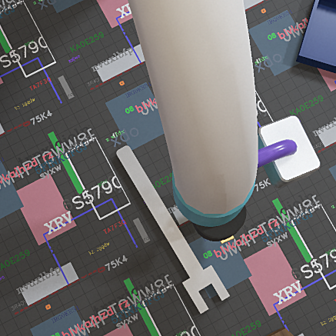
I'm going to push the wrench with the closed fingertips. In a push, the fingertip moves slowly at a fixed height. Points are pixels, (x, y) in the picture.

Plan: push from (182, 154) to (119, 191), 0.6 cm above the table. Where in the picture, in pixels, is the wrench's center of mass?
(171, 232)

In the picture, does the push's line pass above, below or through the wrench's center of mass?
Above it

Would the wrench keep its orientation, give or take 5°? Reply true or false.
false
